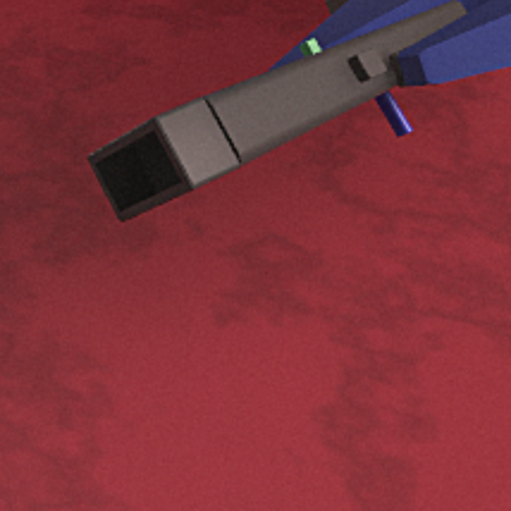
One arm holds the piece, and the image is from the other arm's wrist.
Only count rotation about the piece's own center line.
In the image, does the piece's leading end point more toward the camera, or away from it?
Toward
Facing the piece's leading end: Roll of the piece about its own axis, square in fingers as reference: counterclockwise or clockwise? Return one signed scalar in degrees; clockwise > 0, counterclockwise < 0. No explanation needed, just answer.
-15.8
